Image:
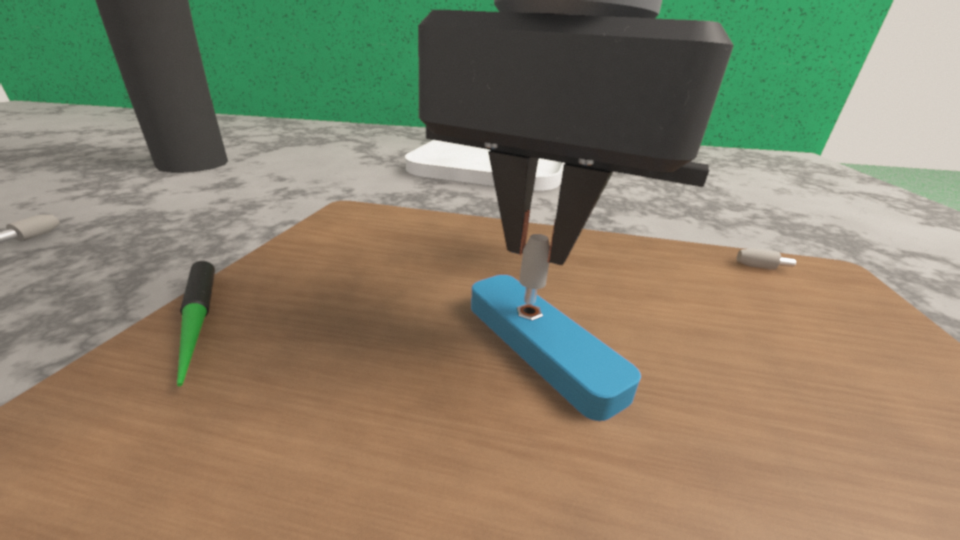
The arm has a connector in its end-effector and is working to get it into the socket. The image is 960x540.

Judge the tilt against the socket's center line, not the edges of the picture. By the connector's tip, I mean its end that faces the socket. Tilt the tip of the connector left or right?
Right
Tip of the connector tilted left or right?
Left
